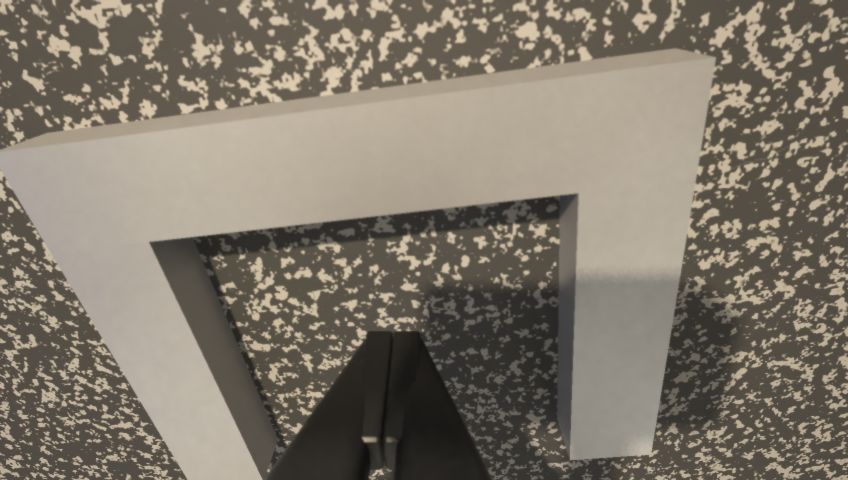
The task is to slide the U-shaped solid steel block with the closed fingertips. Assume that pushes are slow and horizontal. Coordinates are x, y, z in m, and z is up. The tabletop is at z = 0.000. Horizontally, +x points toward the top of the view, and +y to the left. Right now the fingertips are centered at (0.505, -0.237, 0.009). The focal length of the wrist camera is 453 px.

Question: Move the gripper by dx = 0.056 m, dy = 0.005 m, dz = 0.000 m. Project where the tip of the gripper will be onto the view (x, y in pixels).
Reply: (358, 115)

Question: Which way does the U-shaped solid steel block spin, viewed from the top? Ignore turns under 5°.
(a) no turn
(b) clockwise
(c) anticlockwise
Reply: a
